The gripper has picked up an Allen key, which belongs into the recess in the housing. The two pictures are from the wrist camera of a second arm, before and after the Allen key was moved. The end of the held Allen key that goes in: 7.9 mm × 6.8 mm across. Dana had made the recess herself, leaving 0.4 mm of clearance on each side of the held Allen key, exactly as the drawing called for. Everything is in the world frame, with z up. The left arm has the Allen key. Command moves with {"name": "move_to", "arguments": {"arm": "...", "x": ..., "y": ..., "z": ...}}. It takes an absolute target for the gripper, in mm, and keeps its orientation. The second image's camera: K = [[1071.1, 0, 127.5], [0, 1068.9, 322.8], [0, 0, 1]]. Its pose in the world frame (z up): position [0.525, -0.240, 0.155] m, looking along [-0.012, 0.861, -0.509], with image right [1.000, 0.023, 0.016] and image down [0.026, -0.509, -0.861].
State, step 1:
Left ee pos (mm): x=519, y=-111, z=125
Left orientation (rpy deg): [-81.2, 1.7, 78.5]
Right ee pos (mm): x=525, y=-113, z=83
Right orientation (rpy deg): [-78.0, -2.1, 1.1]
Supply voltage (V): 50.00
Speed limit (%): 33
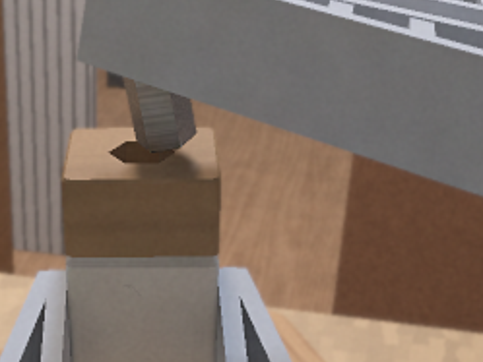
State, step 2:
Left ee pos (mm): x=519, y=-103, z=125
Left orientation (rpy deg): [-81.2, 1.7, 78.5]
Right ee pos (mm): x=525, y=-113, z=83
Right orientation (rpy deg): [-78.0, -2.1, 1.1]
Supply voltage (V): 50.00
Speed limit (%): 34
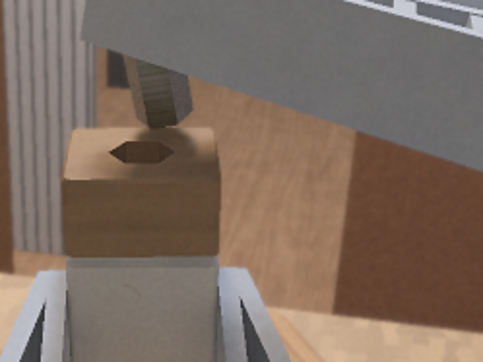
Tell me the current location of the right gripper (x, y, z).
x=525, y=-113, z=83
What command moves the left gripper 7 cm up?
{"name": "move_to", "arguments": {"arm": "left", "x": 519, "y": -103, "z": 195}}
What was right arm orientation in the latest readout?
[-78.0, -2.1, 1.1]
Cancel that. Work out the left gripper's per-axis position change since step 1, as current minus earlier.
x=0, y=8, z=0
